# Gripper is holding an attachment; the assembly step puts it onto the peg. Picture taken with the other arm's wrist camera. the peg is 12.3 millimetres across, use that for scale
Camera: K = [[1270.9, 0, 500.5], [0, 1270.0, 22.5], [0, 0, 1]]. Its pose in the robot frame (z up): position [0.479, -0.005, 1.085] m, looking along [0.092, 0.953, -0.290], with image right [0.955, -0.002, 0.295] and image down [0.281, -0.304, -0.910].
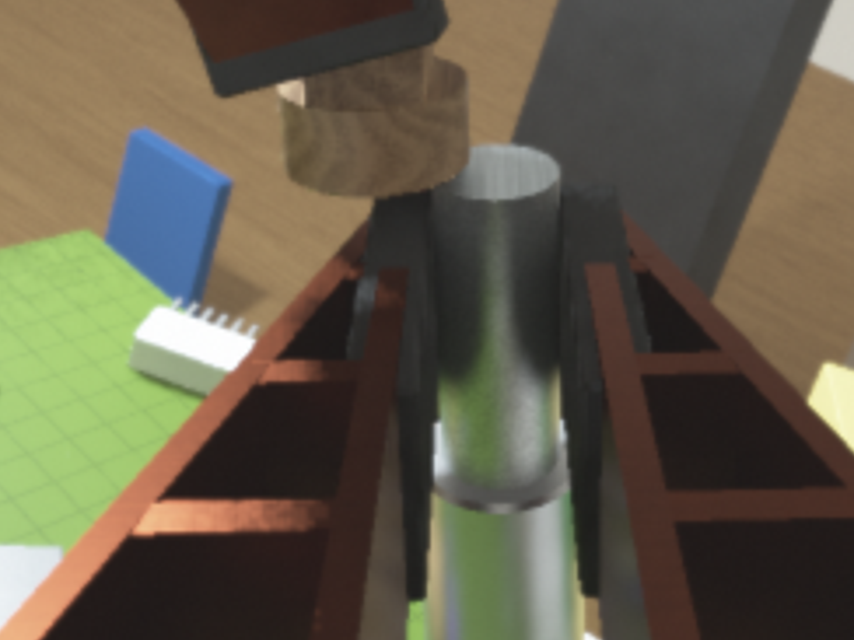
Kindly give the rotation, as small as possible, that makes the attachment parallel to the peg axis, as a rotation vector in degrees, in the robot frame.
[3, 0, 1]

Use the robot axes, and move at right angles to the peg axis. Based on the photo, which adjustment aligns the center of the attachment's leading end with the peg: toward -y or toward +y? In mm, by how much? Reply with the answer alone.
1.4 mm -y

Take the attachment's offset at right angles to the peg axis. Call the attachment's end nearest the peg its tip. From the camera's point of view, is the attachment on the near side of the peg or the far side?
The far side.

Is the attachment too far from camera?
Yes

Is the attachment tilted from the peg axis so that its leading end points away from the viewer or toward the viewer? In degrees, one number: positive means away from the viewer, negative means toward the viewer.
-3

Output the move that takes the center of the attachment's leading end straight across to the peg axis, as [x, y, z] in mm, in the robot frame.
[10.8, -1.4, 3.5]

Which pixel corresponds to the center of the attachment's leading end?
(377, 161)

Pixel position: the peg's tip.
(495, 171)

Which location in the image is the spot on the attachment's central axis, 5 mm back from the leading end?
(375, 112)

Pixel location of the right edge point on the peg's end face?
(558, 168)

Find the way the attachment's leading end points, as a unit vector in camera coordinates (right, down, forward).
[0.02, 0.96, 0.27]

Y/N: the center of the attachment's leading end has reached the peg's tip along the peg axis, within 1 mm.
Yes

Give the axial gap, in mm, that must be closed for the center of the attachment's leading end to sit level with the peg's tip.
0.6 mm

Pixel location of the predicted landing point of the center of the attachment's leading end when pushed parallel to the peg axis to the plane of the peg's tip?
(377, 166)
